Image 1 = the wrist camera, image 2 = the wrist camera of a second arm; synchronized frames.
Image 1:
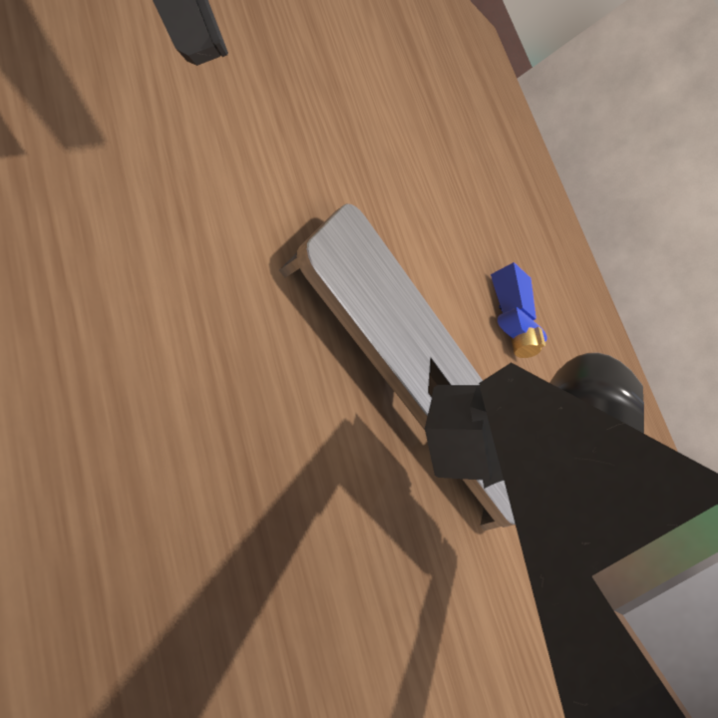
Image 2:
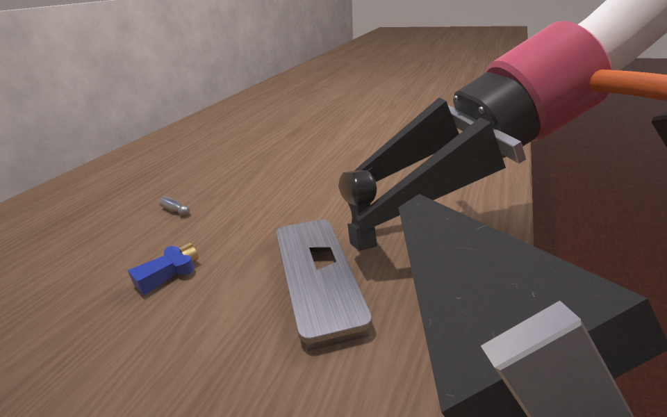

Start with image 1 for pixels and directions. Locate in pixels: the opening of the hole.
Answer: [448, 399]
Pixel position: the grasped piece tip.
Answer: [435, 436]
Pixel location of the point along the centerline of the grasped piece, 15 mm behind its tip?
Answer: [485, 438]
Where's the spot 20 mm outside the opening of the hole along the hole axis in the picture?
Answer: [497, 379]
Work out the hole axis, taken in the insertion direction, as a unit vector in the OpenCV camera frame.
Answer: [-0.74, 0.38, 0.55]
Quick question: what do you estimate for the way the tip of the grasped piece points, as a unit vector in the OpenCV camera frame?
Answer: [-0.92, 0.02, 0.40]
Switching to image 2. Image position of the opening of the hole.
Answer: [322, 256]
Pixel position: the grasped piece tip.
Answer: [364, 245]
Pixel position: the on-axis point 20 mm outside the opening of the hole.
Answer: [321, 235]
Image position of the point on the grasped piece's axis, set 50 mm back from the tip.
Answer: [355, 180]
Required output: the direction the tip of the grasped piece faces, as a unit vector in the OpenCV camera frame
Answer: [0.13, 0.98, 0.13]
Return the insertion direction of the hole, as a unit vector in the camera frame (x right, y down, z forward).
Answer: [0.05, 0.85, 0.52]
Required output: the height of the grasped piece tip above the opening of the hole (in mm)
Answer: 7.0 mm
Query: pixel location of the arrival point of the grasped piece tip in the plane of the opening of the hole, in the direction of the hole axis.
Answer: [364, 253]
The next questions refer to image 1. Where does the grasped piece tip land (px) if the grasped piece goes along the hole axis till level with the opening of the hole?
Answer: [416, 443]
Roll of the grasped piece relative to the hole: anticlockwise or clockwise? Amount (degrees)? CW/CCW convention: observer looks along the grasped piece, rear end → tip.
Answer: clockwise, 0.7°
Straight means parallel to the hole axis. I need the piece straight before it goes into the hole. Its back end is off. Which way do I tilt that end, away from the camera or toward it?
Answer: Toward the camera.
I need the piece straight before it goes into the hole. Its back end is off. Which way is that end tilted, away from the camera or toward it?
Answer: Away from the camera.
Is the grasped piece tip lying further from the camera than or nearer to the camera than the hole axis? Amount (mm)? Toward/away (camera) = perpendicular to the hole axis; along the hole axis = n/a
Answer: nearer, 30.3 mm
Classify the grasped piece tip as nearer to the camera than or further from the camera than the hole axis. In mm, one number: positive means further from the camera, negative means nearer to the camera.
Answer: -30.3
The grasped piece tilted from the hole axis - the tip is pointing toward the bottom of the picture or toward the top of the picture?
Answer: up
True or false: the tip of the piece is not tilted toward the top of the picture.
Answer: False
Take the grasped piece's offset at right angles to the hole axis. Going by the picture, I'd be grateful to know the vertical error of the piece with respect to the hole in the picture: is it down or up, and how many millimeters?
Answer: Down, 9.6 mm
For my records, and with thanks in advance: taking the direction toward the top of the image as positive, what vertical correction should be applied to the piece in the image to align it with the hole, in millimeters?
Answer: +9.6 mm
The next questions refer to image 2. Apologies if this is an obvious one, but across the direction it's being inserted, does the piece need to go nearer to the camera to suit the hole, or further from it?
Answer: nearer
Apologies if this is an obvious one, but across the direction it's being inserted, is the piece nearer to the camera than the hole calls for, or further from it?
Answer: further
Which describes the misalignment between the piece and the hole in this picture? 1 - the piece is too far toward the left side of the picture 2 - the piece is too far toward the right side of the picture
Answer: 2
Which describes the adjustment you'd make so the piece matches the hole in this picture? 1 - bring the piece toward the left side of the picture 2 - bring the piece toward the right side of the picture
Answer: 1
